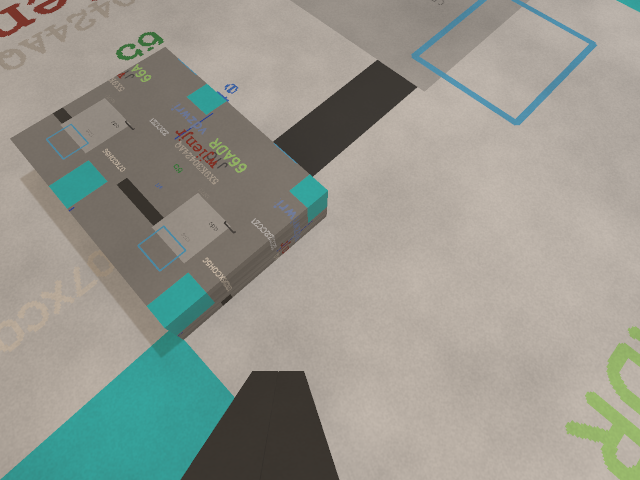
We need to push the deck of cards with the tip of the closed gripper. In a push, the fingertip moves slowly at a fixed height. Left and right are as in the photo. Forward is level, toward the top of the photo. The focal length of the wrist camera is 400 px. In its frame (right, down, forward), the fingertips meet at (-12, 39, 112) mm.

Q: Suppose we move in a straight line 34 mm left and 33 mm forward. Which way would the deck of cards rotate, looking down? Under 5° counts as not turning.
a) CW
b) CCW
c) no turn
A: a
